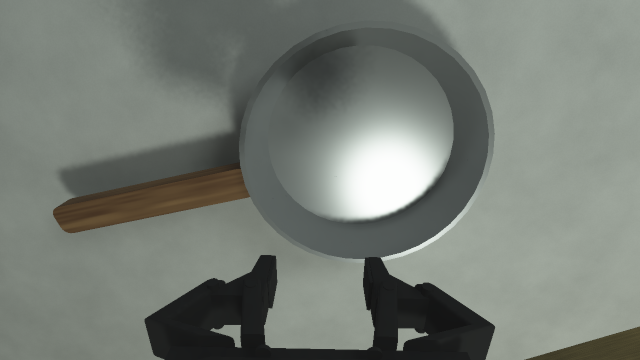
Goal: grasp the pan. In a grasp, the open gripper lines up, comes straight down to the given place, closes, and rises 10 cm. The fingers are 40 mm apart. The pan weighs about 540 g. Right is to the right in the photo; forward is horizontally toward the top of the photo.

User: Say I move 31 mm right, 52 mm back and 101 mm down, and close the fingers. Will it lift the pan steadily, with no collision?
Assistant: No
